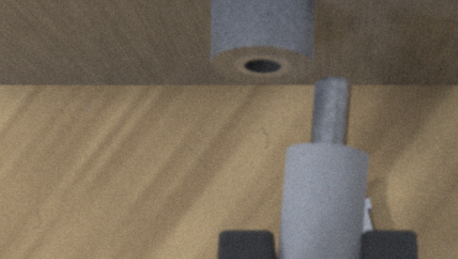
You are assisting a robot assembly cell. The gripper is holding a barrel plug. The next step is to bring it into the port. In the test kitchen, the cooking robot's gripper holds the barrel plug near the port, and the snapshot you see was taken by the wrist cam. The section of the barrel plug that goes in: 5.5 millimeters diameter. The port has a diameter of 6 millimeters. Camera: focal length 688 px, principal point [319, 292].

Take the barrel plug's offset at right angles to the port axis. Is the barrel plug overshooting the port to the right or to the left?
right

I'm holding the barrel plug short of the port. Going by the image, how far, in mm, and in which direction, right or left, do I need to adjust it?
10.9 mm, left

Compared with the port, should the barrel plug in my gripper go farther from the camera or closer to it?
It should go farther from the camera.

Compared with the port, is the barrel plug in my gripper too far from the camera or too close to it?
It's too close to the camera.

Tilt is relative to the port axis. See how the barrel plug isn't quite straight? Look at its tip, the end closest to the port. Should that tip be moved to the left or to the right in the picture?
Left

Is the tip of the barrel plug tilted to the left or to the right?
The tip is tilted to the right.
